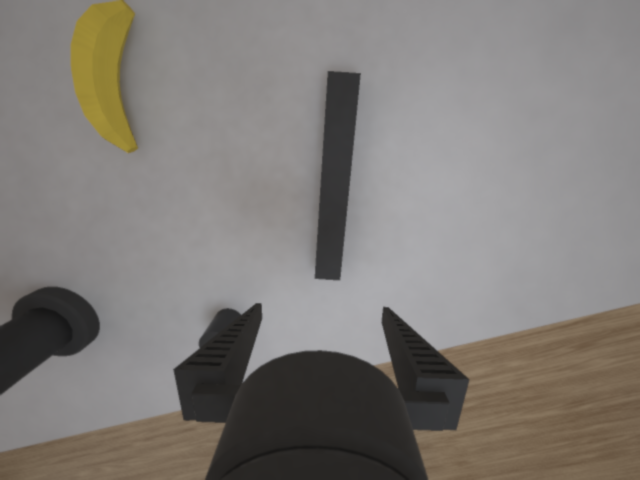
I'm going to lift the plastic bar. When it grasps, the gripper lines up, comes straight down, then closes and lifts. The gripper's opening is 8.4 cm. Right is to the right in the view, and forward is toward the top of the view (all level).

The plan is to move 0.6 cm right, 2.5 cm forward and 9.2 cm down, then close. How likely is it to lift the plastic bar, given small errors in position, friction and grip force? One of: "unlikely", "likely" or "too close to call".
unlikely

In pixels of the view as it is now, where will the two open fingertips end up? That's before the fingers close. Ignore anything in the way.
(287, 236) and (370, 239)

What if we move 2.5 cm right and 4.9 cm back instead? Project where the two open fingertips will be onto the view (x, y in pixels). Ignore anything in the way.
(299, 366) and (410, 370)

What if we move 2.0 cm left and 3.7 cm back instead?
(238, 352) and (351, 356)

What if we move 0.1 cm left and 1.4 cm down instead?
(264, 300) and (376, 303)

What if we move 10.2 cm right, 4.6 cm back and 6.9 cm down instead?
(382, 311) and (467, 314)
